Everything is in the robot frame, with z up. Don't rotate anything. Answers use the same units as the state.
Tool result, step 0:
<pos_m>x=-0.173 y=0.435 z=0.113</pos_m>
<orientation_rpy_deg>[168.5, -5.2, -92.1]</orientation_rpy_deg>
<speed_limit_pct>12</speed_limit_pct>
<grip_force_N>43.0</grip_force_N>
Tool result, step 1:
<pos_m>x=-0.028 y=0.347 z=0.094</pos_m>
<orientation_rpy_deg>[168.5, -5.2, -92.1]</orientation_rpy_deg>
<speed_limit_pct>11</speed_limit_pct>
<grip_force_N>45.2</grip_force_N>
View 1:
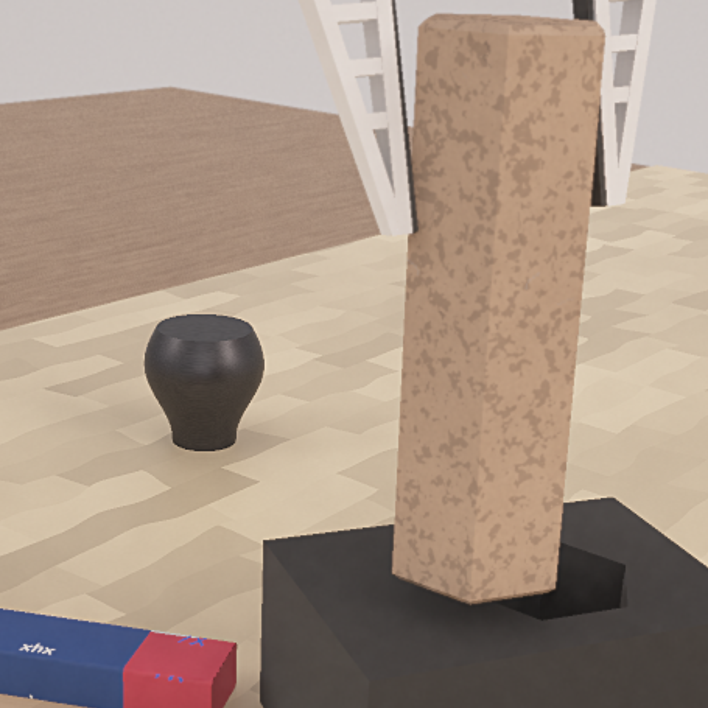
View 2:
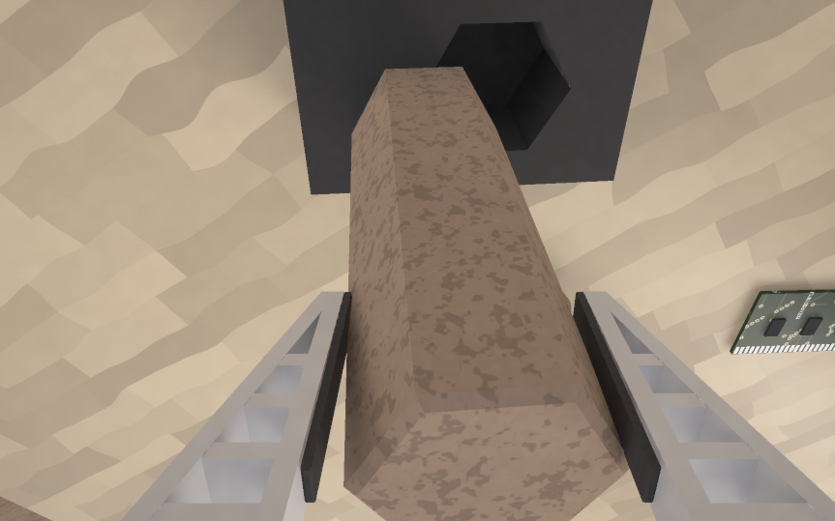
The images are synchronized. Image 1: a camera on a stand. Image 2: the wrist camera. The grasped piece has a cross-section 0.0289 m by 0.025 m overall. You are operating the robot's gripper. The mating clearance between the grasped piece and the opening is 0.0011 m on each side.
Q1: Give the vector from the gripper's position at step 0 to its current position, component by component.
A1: x=0.145 y=-0.088 z=-0.019
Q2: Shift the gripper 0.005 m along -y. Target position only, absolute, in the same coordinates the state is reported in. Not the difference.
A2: x=-0.028 y=0.342 z=0.094
